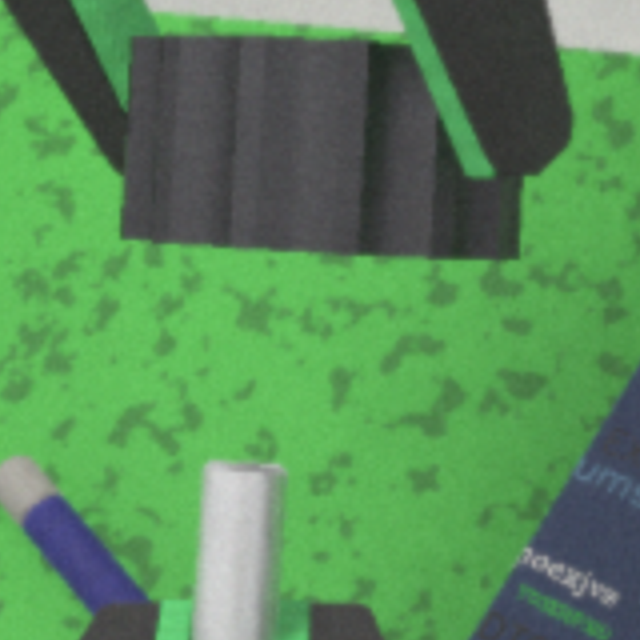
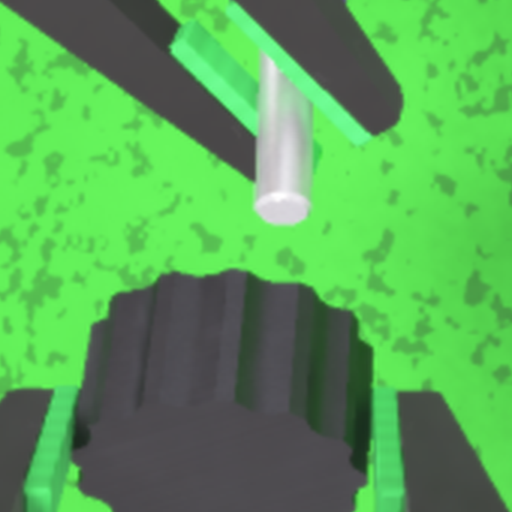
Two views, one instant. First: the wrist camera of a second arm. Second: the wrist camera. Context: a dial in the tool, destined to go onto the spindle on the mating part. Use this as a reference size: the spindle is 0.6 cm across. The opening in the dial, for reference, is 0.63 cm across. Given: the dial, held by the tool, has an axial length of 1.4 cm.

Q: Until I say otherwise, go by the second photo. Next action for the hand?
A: Swing the dial's tail end 3 degrees right and 4 degrees farther from the camera, pivoting on its leading end. Shift the dial 5 mm right and 1 mm closer to the camera. Then push it straight on.
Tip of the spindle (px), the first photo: [245, 463]
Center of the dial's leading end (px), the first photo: [318, 248]
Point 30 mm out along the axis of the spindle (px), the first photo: [273, 44]
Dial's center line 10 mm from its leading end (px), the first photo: [326, 107]
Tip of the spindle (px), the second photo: [283, 212]
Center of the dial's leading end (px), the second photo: [232, 348]
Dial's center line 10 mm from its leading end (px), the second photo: [222, 438]
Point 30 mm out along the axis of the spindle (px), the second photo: [277, 482]
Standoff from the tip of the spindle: 15 mm
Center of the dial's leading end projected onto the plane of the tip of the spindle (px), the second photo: [237, 217]
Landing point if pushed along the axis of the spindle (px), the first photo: [304, 467]
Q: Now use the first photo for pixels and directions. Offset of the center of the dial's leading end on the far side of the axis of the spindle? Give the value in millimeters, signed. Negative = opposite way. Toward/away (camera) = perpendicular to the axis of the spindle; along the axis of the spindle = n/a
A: -3
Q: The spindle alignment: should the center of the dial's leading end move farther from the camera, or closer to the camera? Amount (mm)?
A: 3 mm farther
